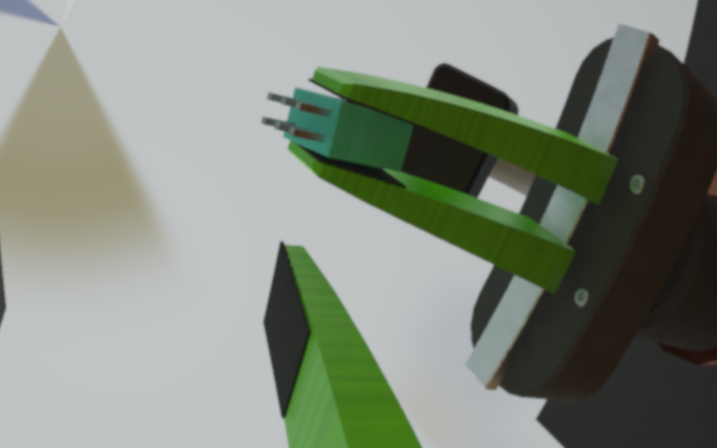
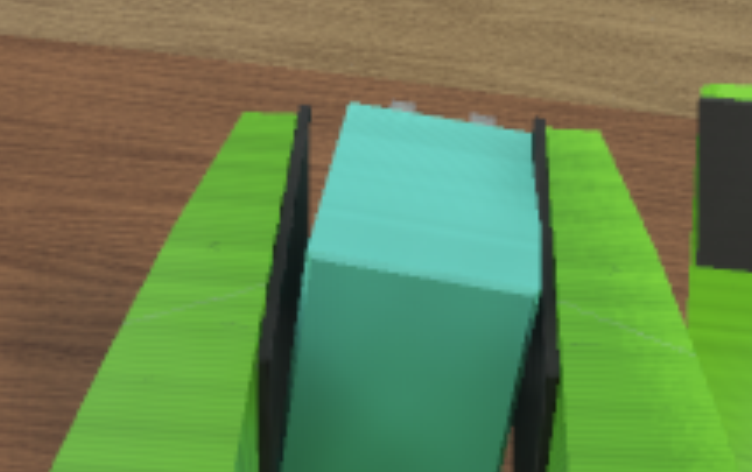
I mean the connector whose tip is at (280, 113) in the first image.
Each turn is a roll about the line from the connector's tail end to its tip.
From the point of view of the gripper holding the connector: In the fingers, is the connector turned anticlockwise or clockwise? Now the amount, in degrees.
Clockwise, 6°
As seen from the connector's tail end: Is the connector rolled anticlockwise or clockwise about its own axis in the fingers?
Clockwise
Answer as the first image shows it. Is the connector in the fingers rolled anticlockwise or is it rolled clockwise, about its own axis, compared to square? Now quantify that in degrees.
Anticlockwise, 6°
